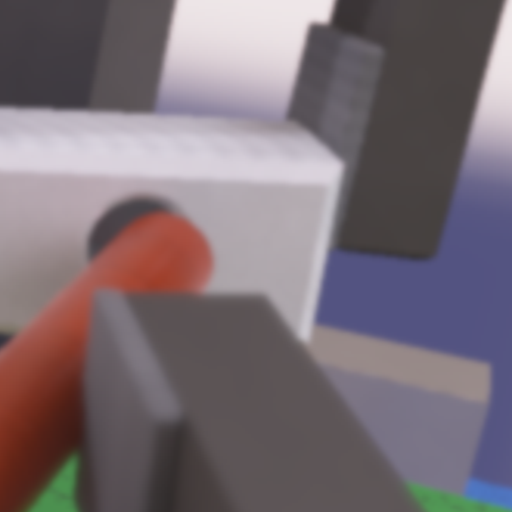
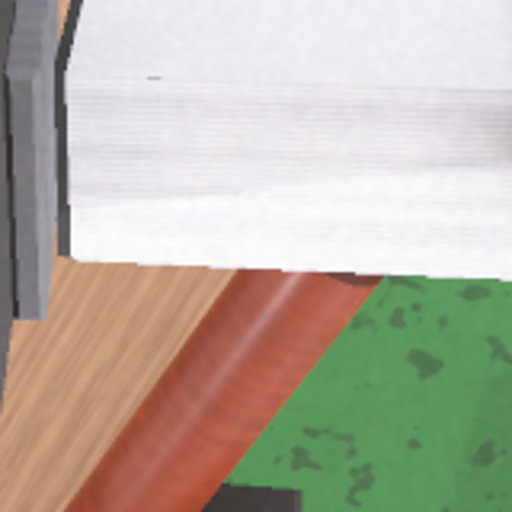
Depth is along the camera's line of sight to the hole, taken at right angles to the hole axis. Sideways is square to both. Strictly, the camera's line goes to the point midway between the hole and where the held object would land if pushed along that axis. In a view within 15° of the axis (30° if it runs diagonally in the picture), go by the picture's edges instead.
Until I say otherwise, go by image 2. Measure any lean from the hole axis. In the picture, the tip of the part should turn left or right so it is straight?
left
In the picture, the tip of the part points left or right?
right
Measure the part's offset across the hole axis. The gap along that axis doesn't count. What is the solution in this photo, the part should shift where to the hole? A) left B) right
A
